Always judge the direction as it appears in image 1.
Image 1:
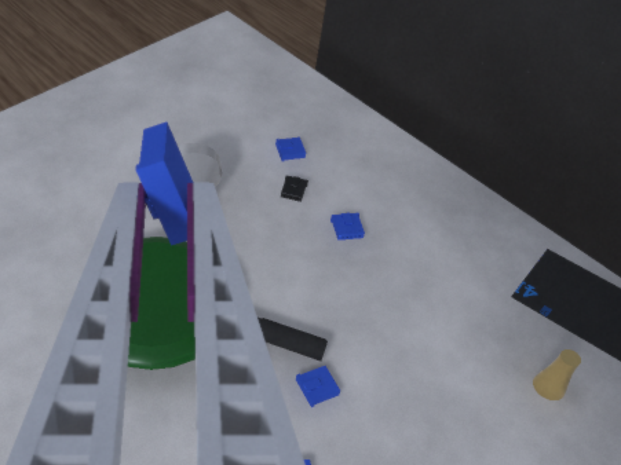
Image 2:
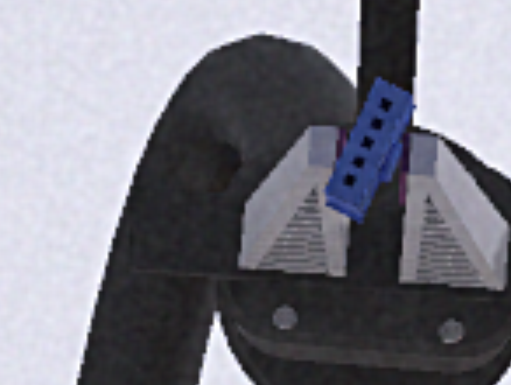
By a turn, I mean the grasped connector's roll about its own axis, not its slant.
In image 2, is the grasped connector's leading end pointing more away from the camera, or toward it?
Toward

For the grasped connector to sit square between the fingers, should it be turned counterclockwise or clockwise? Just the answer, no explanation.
Clockwise

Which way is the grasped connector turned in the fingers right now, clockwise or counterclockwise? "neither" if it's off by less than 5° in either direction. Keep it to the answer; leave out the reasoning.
Counterclockwise

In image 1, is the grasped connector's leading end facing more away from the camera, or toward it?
Away
